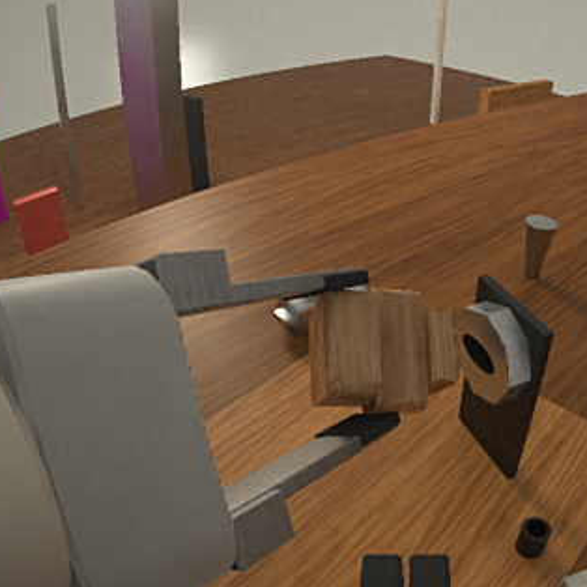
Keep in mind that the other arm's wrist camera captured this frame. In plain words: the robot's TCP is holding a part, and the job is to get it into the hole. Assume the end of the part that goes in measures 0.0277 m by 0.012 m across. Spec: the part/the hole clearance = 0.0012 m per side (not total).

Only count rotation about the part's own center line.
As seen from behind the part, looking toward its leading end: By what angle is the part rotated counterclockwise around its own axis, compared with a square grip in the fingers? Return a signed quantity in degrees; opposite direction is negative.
+16.0

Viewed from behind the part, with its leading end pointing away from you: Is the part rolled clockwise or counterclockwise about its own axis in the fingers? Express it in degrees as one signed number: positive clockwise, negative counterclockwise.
-16.0

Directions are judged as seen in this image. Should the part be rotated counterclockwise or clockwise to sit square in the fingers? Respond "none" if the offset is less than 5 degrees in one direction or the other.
Clockwise

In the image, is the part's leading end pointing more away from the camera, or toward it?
Away
